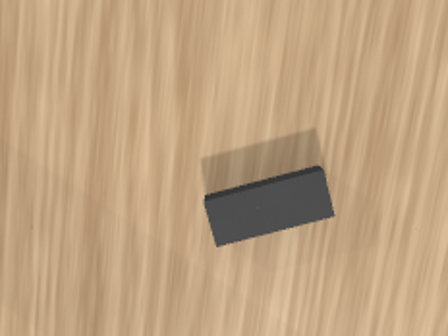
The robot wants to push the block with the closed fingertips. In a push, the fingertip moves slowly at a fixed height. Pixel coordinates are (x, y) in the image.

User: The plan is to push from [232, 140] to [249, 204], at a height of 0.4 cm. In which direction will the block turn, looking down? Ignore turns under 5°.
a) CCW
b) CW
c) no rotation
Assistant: a
